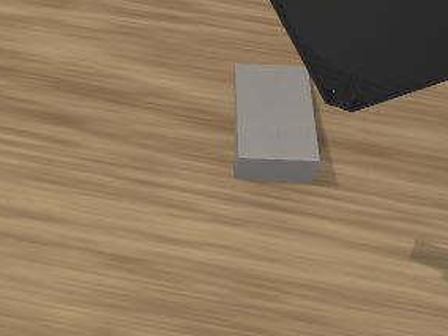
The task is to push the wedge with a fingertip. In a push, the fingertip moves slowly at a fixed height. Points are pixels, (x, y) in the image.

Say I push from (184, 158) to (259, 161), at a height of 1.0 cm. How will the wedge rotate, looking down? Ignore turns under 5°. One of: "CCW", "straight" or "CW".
CCW
